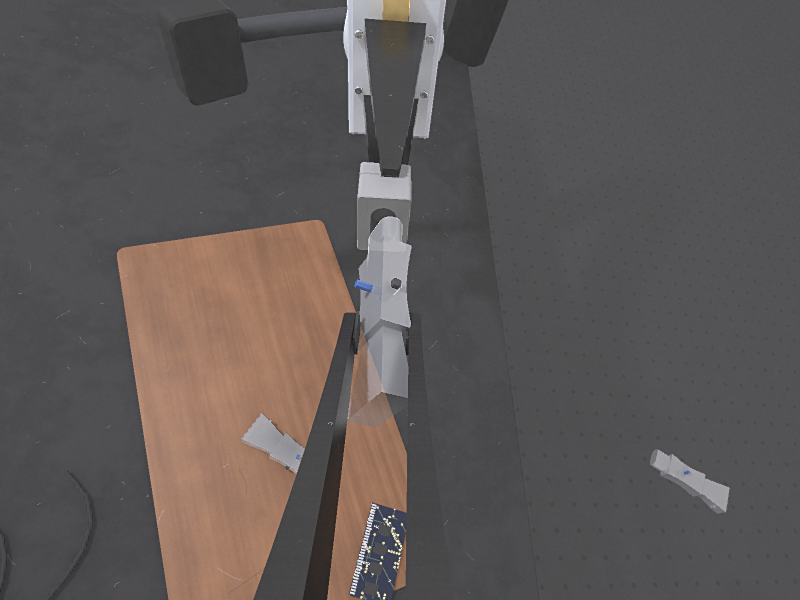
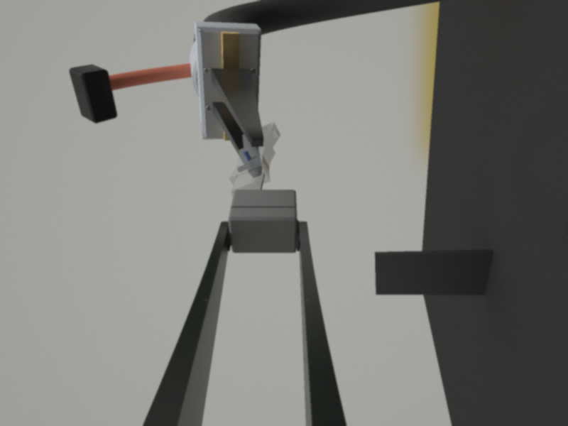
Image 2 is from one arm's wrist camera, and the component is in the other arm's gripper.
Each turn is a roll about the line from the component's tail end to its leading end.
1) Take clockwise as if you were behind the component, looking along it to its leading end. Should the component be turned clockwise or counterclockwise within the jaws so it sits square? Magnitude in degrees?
Counterclockwise, 30°
